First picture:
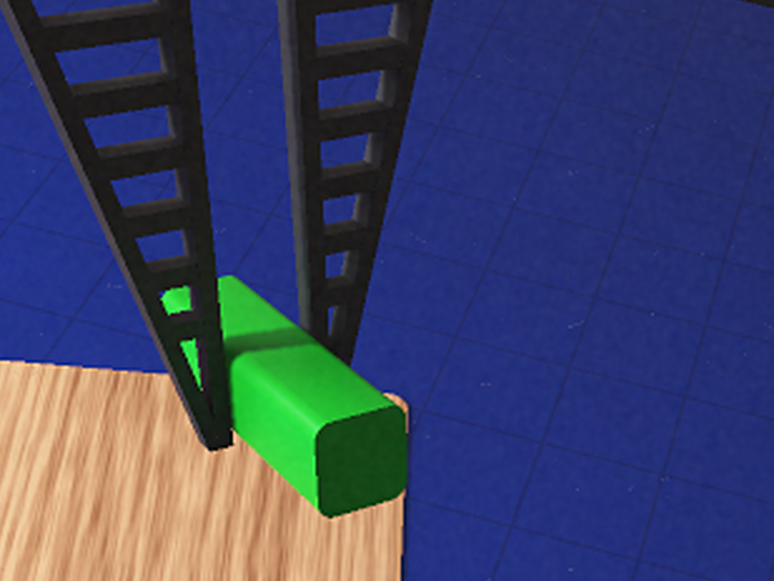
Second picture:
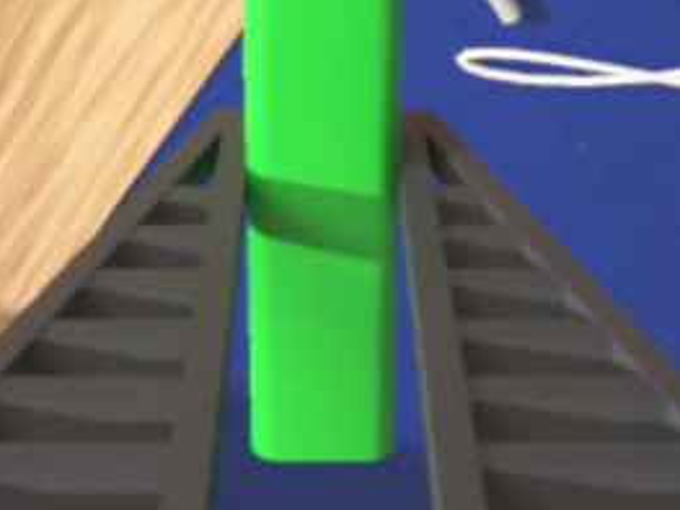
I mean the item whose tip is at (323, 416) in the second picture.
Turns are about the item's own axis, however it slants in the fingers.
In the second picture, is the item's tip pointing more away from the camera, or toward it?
Away
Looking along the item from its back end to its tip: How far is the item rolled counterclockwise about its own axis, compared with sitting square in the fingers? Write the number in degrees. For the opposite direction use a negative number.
0
